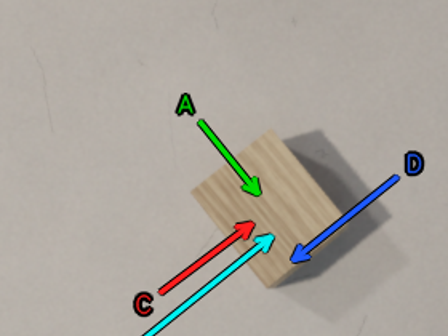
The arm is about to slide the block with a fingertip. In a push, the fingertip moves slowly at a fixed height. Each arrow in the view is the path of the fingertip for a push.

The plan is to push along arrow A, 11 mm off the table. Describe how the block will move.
It slides along with almost no turn.

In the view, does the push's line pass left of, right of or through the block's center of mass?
Through it

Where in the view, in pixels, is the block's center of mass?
(272, 210)

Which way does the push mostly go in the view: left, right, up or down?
down
